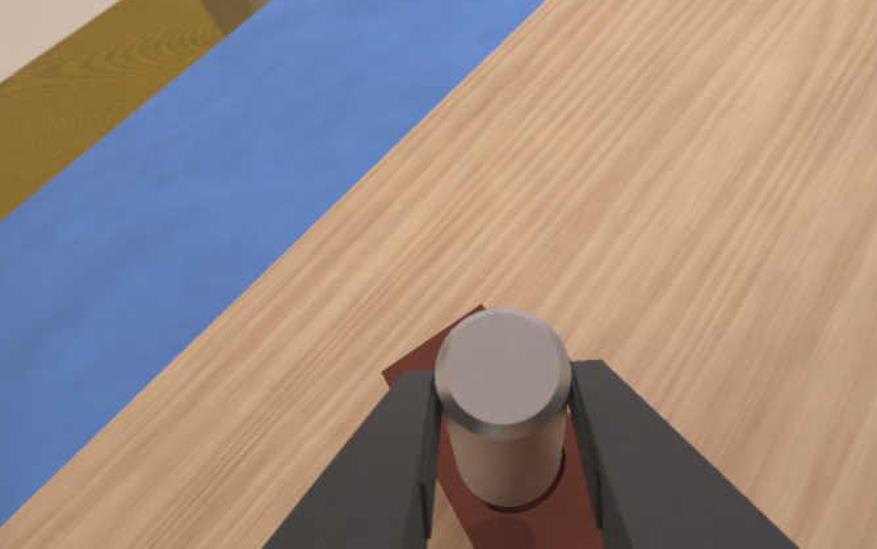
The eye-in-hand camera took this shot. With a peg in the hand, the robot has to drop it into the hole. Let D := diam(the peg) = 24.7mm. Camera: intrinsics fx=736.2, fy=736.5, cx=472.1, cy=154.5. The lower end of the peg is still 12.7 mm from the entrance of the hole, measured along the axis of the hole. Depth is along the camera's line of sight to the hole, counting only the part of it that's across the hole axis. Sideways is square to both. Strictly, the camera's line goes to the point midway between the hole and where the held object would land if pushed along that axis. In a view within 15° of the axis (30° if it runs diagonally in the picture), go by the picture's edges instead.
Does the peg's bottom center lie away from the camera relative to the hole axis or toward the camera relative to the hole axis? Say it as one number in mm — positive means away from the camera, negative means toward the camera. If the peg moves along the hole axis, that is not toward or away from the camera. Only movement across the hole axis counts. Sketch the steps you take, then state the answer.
Bottom at [508, 452], hole at [516, 463]
Gap along the axis ≈ 12.7 mm
Pushed straight in, it lands at [525, 480]
Its miss has a component of 18.7 px toward the camera
Scale that way ≈ 3.57 px/mm
Offset = 18.7 / 3.57 = 5.2 mm
Final answer: -5.2
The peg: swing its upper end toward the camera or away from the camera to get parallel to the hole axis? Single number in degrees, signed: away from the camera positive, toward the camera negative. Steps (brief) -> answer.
Bottom at [508, 452]
50 mm back along its center line: [502, 371]
If it were straight, that would be at [425, 317]
The difference has a component of 72.0 px toward the camera
At about 3.84 px/mm, that's 72.0 / 3.84 = 18.8 mm
Its upper end leans asin(18.8 / 50) = 22° that way, so its bottom points away from the camera
Final answer: 22
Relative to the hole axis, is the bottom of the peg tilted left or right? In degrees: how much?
8 degrees left
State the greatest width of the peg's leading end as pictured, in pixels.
91
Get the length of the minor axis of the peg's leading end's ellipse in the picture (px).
87
